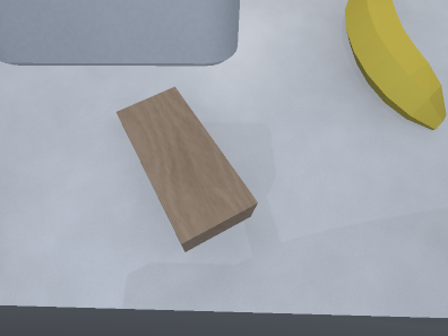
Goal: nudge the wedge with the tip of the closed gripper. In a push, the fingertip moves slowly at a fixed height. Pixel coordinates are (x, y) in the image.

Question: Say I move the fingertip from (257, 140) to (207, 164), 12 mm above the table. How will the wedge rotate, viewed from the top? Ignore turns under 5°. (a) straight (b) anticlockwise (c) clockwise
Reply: a
